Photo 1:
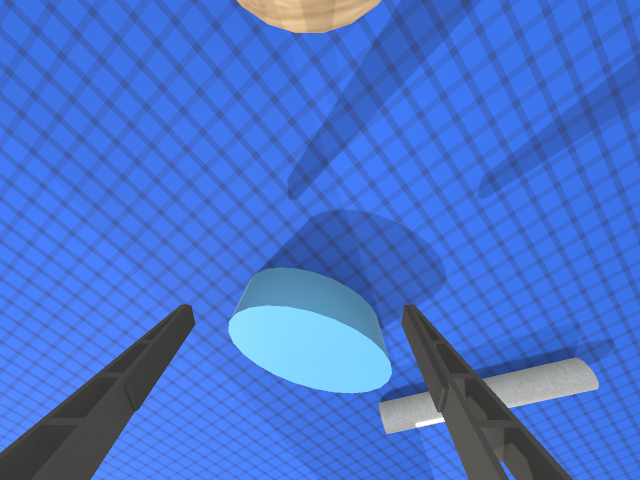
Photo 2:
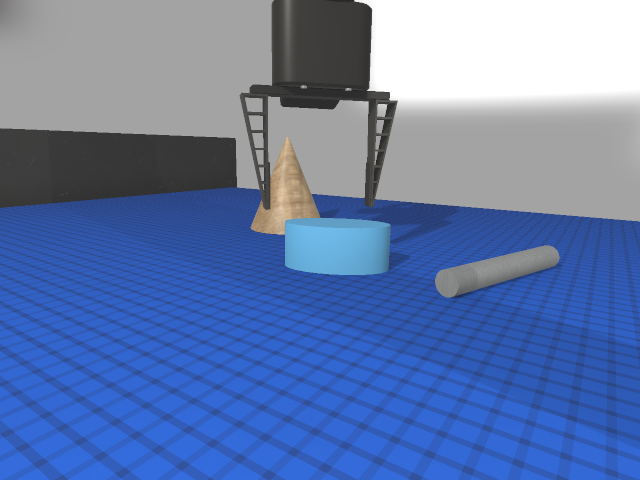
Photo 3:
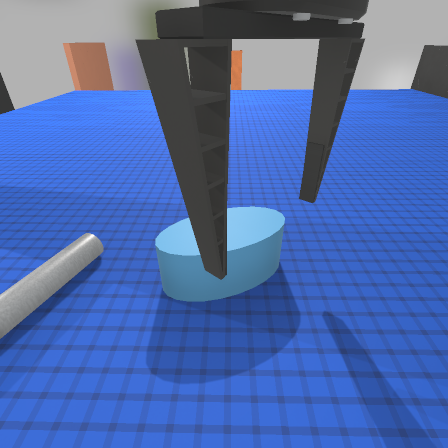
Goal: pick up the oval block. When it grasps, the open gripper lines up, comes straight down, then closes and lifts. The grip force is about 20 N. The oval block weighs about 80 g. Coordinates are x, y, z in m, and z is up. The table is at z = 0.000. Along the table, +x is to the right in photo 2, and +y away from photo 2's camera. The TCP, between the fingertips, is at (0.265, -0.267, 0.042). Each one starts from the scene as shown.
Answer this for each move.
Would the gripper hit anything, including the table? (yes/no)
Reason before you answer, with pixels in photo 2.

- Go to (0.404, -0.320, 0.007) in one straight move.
Path of the gripper's tip: (319, 207) to (518, 270)
Height above the table: 0.042 m to 0.007 m
After 0.036 m, a finger hits the oval block at (309, 221).
Answer: yes

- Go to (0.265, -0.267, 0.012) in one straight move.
Path of the gripper's tip: (319, 207) to (319, 243)
Height above the table: 0.042 m to 0.012 m
Nothing is in the way.
Answer: no
